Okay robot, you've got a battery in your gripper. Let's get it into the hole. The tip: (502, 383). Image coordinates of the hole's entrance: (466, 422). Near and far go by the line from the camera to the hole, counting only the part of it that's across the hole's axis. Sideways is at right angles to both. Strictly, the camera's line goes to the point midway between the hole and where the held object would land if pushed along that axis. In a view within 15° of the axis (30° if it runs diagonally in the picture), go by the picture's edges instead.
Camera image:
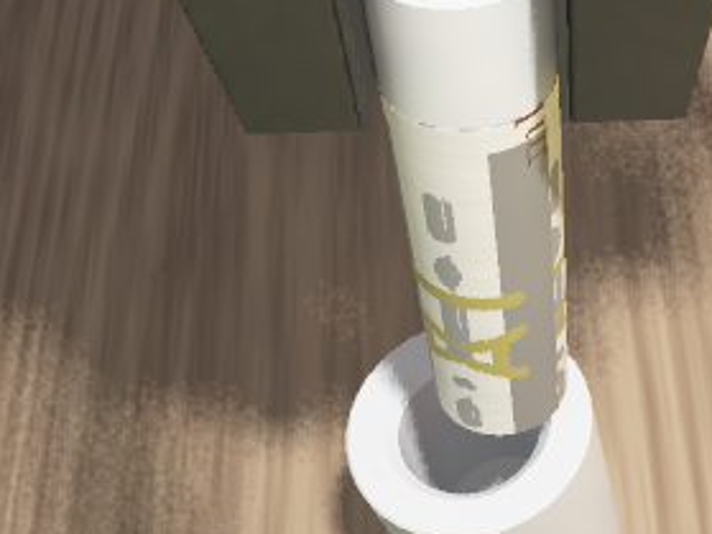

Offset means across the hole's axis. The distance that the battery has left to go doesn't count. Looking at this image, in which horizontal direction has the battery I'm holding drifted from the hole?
To the right.

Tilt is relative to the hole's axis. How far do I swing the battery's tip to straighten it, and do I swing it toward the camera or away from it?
5°, away from the camera

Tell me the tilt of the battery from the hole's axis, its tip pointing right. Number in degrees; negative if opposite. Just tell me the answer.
-9

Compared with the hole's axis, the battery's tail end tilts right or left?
right
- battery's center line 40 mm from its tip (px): (467, 64)
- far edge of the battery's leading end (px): (481, 336)
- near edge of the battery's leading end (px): (524, 433)
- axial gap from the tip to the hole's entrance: 0.76 cm
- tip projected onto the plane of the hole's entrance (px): (514, 417)
